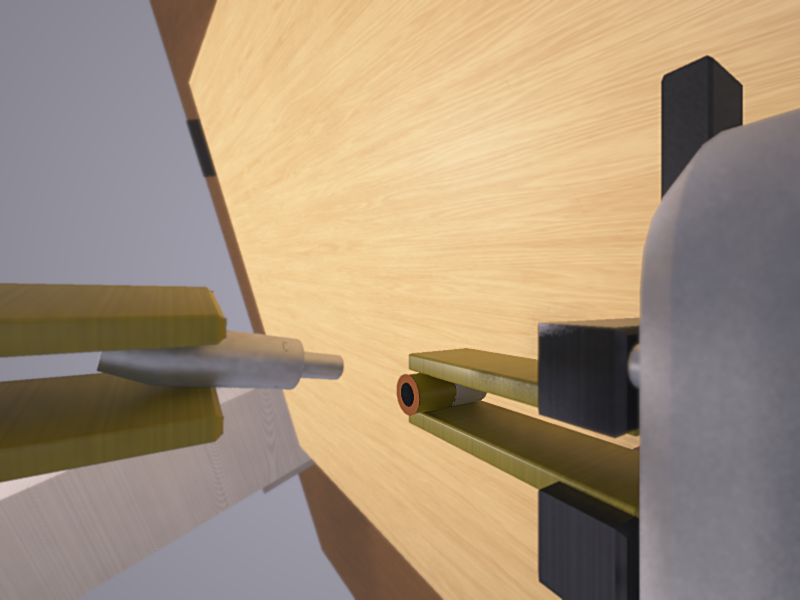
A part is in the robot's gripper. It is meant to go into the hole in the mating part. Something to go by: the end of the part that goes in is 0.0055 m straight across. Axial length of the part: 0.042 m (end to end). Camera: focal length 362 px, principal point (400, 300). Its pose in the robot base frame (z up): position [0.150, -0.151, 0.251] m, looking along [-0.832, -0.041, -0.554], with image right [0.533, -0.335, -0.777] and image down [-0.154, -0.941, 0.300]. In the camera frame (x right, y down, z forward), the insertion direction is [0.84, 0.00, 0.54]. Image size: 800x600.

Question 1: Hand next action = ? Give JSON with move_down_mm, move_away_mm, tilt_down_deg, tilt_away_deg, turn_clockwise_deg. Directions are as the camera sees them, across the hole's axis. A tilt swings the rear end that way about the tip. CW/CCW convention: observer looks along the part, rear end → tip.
{"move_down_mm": 8.4, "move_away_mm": 4.2, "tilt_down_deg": 9, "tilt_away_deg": 9, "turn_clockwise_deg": 0}
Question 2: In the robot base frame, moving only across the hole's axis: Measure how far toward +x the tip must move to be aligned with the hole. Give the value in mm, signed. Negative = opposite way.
-3.4
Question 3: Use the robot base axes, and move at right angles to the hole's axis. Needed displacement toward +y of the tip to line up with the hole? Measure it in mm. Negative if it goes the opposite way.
-8.3
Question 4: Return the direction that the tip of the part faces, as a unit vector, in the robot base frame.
[-0.13, -0.45, -0.88]
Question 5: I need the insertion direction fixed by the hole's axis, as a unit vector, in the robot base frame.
[0.00, -0.30, -0.95]
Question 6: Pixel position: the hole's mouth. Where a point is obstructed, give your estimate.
(407, 394)
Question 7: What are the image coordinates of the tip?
(340, 367)
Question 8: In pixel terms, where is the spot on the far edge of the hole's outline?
(401, 395)
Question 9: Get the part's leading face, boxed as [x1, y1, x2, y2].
[335, 358, 344, 376]
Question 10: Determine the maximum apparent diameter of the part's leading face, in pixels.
18 px
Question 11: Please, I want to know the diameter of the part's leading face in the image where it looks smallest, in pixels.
9 px
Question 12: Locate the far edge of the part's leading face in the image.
(335, 368)
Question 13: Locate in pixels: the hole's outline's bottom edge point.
(409, 406)
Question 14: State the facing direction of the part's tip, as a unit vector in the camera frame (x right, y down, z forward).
[0.77, 0.18, 0.62]
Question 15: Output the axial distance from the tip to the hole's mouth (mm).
19.3 mm
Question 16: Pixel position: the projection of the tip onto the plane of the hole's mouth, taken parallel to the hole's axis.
(411, 359)
